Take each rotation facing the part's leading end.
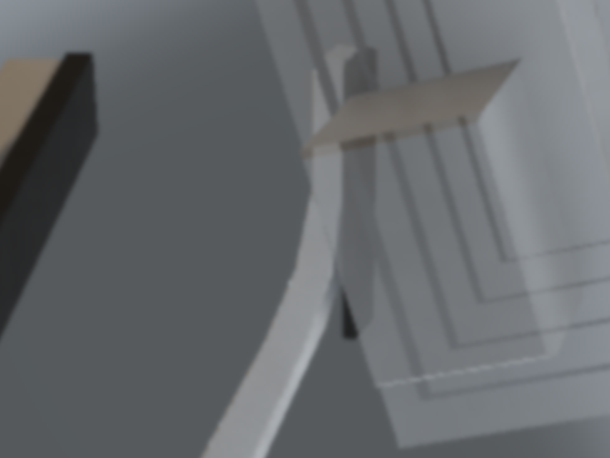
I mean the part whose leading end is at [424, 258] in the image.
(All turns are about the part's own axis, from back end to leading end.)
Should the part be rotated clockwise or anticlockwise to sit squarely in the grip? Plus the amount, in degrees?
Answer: clockwise, 19°

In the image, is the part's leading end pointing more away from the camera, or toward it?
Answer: toward
